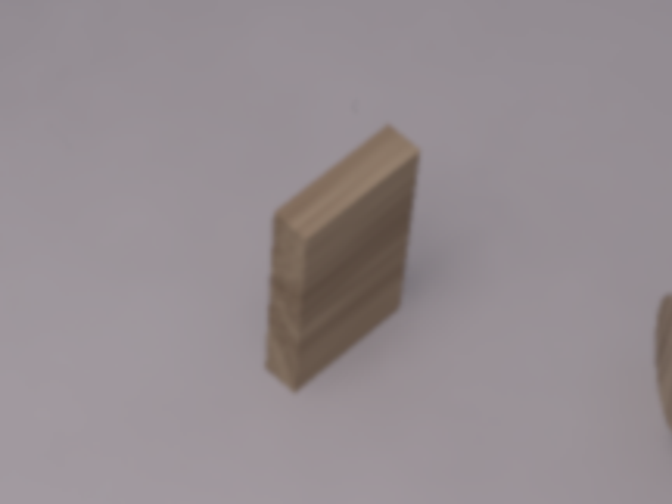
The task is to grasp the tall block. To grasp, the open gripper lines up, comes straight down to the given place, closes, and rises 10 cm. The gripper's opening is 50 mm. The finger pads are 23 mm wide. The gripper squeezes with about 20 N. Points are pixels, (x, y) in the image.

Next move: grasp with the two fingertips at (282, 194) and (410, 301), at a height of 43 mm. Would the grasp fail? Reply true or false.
false
